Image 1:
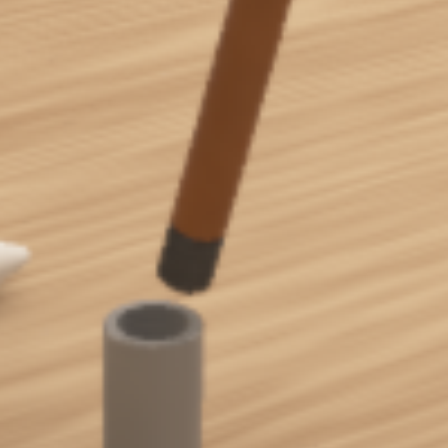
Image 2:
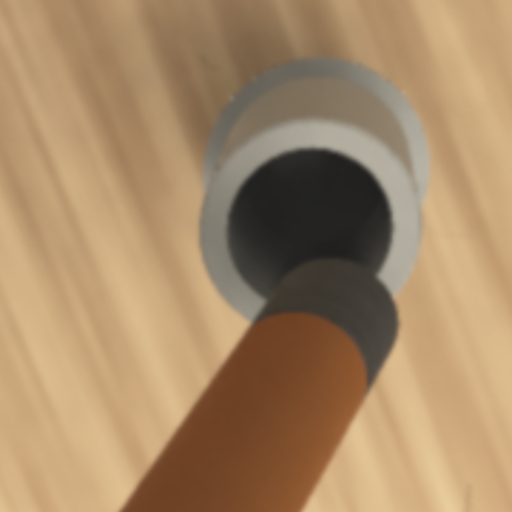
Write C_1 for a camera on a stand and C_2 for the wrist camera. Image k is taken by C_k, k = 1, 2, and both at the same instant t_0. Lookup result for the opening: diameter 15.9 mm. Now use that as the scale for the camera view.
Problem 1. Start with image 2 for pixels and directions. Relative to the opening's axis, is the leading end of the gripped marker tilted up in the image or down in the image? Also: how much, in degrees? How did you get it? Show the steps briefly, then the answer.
Leading end at (335, 316)
30 mm back along its center line: (255, 445)
If it were straight, that would be at (333, 386)
The difference has a component of 65.8 px down in the image
At about 11.74 px/mm, that's 65.8 / 11.74 = 5.6 mm
Its tail end leans asin(5.6 / 30) = 11° that way, so its leading end points up in the image
So: 11 degrees up

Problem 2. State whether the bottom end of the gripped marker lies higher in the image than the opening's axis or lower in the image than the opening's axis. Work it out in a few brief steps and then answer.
Leading end at (335, 316), opening at (309, 230)
Gap along the axis ≈ 8.0 mm
Pushed straight in, it lands at (336, 301)
Its miss has a component of 70.1 px down in the image
Scale that way ≈ 10.27 px/mm
Offset = 70.1 / 10.27 = 6.8 mm
So: Lower

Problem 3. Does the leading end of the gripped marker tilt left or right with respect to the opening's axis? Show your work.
Leading end at (335, 316)
30 mm back along its center line: (255, 445)
If it were straight, that would be at (333, 386)
The difference has a component of 74.8 px left
At about 12.24 px/mm, that's 74.8 / 12.24 = 6.1 mm
Its tail end leans asin(6.1 / 30) = 12° that way, so its leading end points right
So: Right
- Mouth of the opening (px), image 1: (153, 322)
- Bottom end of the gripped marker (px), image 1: (183, 279)
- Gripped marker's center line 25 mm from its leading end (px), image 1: (209, 183)
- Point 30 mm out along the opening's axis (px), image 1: (153, 191)
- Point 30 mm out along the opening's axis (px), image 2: (303, 285)
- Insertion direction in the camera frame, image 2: [0.21, -0.31, 0.93]
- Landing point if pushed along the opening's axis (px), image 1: (183, 313)
